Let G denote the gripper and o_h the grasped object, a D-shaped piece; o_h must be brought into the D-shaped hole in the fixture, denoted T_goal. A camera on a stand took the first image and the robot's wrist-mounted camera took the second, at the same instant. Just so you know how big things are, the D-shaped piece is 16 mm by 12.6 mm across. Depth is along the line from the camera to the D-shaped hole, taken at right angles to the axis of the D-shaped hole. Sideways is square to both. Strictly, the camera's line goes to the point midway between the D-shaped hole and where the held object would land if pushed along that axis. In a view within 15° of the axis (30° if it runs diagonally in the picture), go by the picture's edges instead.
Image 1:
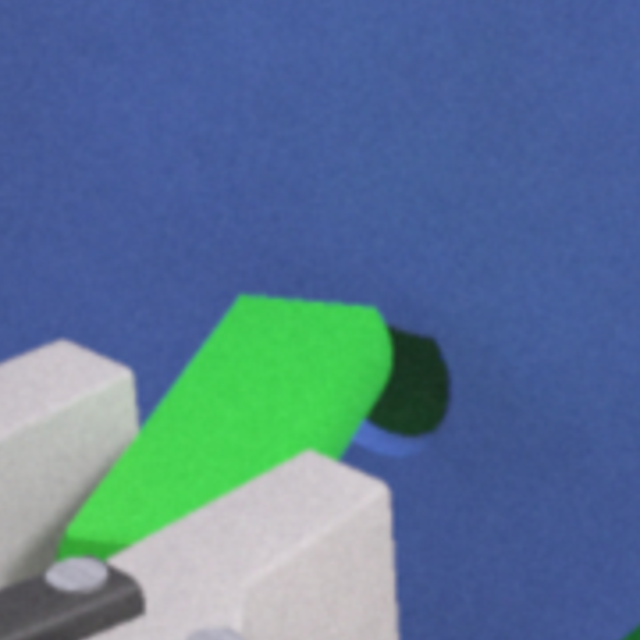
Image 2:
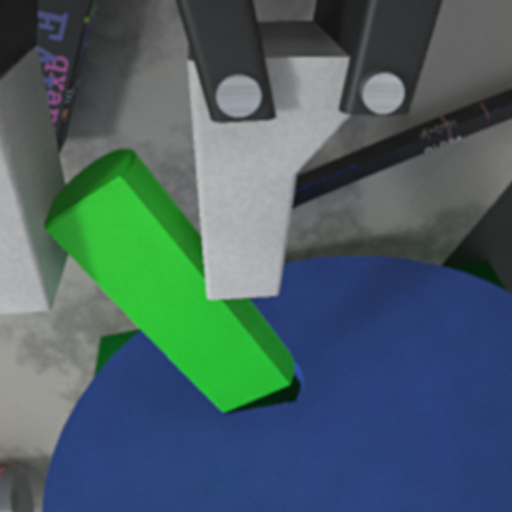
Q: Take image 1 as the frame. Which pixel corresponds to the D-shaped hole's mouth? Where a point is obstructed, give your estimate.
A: (374, 371)
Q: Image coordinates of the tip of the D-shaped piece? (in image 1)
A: (311, 343)
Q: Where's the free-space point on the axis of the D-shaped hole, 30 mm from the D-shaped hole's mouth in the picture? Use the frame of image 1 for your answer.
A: (185, 503)
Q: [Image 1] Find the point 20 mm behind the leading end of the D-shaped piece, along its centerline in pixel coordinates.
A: (245, 440)
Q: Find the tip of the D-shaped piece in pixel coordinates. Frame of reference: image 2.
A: (255, 380)
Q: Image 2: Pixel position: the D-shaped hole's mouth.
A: (259, 385)
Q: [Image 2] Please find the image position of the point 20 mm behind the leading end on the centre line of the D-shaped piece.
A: (193, 309)
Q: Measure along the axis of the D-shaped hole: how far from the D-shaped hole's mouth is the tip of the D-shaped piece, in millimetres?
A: 9.5 mm
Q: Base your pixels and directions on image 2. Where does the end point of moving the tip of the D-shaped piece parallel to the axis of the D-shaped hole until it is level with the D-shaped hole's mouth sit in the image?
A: (263, 413)
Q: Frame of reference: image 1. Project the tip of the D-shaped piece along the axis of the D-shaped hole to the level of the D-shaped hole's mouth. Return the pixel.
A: (369, 304)
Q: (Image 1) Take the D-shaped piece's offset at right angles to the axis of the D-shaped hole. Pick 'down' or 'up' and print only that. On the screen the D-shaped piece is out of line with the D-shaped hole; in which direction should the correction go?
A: down
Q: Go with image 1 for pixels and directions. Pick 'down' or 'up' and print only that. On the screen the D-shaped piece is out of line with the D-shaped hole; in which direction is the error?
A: up
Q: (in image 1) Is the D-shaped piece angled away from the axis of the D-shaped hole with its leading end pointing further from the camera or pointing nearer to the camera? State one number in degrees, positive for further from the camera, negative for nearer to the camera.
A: 15
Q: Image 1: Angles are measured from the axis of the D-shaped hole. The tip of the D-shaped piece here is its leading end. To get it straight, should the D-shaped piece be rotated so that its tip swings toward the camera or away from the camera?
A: Toward the camera
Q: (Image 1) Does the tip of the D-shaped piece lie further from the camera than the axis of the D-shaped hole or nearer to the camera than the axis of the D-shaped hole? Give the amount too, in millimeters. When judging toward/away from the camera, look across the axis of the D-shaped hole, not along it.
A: 4.5 mm nearer
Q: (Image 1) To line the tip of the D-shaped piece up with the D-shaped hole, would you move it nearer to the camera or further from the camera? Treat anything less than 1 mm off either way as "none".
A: Further
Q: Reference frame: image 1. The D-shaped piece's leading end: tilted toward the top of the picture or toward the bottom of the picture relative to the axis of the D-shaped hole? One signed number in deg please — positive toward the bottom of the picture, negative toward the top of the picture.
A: -12
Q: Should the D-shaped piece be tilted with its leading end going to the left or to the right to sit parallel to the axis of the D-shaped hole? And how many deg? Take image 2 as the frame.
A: 19° left
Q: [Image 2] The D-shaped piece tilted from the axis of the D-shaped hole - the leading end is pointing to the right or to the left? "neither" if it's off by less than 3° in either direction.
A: Right
